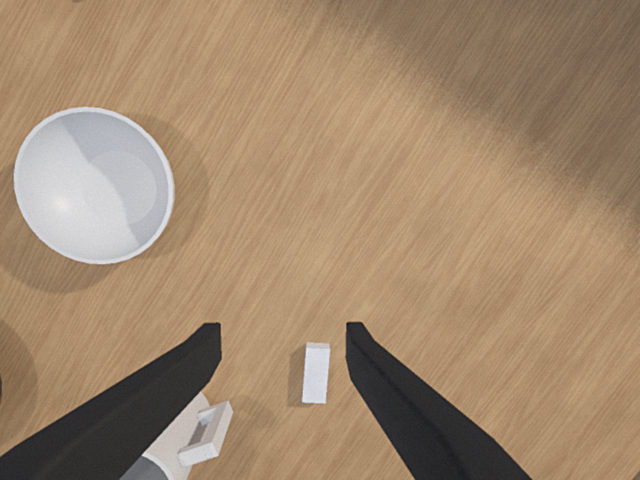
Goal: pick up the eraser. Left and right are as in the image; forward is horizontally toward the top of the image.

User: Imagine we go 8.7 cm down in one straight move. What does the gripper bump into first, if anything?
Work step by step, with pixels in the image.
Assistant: Path of the gripper's tip: (283, 341) to (293, 284)
Height above the table: 16.8 cm to 8.1 cm
Nothing is in the way.
Answer: Nothing
